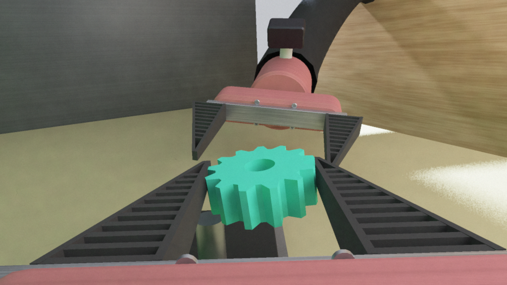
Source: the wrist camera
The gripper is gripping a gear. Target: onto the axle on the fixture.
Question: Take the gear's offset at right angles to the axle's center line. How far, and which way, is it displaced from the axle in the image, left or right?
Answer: 26.0 mm right
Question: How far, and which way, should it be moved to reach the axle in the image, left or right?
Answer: 26.0 mm left
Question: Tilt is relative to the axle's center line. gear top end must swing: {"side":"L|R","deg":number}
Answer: {"side":"R","deg":5}
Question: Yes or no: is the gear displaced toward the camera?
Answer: Yes
